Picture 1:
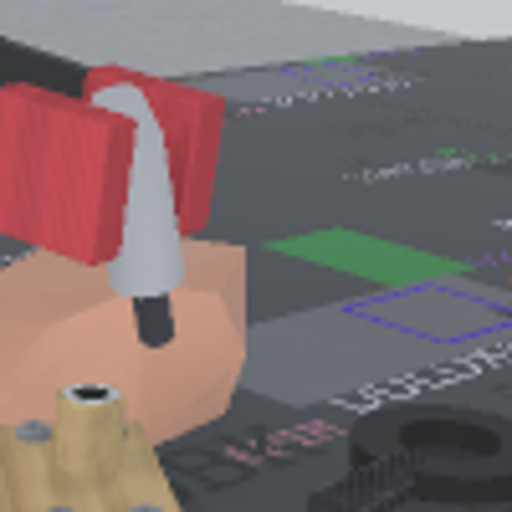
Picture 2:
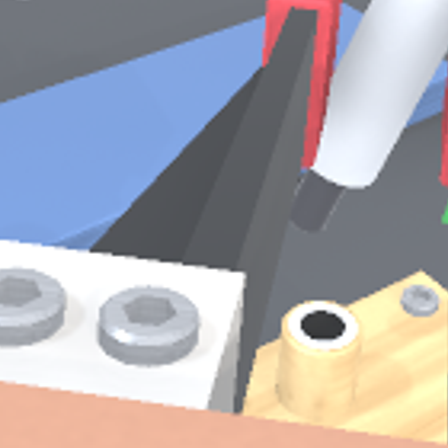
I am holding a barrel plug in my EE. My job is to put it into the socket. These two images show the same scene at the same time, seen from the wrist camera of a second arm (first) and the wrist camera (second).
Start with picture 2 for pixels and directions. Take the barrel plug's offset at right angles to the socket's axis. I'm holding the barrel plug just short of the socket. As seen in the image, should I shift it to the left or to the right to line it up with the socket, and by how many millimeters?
To the right, 3.9 mm

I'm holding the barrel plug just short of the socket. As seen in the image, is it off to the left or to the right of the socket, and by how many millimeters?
To the left, 3.9 mm

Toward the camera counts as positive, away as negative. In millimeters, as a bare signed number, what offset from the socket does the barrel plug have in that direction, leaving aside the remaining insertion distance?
-8.9

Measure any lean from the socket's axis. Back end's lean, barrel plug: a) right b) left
a

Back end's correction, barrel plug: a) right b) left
b
